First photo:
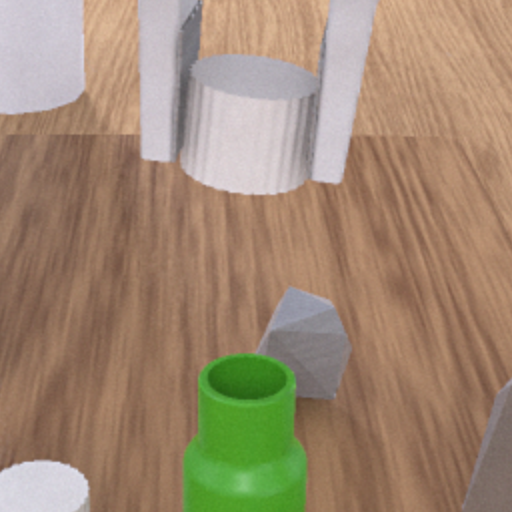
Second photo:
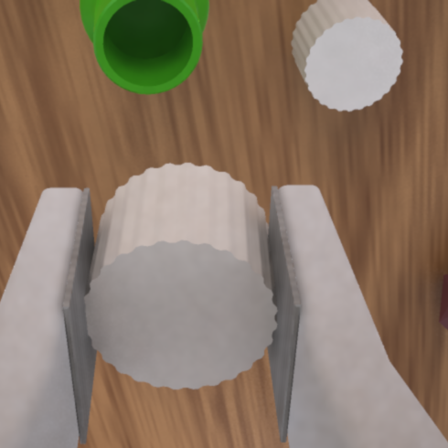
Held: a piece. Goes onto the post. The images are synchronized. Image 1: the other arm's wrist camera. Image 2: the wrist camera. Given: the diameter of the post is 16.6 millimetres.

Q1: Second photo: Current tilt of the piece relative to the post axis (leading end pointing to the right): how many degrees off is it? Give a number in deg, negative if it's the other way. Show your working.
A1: Leading end at (183, 237)
10 mm back along its center line: (181, 285)
If it were straight, that would be at (189, 285)
The difference has a component of 8.5 px to the left
At about 8.51 px/mm, that's 8.5 / 8.51 = 1.0 mm
Its back end leans asin(1.0 / 10) = 6° that way, so its leading end points to the right
=> +6

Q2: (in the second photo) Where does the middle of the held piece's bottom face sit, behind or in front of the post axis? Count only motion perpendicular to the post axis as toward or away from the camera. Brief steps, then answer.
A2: The second photo: leading end at (183, 237), post at (148, 43)
The first photo: leading end at (243, 167), post at (247, 377)
Let g be the gap along the axis, d the offset away from the second photo's camera, and s the offset to the right in the second photo
s ≈ 1.9 mm
In the second photo it looks 24.0 mm out along the axis: 0.35 g + 0.94 d - 0.02 s = 24.0
In the first photo it looks 35.1 mm out along the axis: 0.85 g + 0.53 d + 0.02 s = 35.1
Solving: g = 33.0 mm, d = 13.3 mm
=> behind

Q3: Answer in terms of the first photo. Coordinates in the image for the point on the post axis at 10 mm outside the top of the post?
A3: (248, 326)

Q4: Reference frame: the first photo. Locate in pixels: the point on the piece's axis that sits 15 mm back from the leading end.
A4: (254, 83)

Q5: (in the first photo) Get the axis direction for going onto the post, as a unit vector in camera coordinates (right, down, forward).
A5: [-0.02, 0.91, 0.41]

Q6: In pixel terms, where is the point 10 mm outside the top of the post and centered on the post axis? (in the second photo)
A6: (150, 69)

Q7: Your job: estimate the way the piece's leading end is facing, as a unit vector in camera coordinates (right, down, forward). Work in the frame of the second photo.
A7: [0.04, -0.60, 0.80]

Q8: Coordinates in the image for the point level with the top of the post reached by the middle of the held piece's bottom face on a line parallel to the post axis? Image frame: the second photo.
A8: (169, 123)

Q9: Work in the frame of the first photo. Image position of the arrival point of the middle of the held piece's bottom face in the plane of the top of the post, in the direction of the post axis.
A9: (240, 337)

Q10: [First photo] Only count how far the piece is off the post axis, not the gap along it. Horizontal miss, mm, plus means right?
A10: -1.4 mm

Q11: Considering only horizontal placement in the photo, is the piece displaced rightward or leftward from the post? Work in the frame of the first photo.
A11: It's displaced leftward.
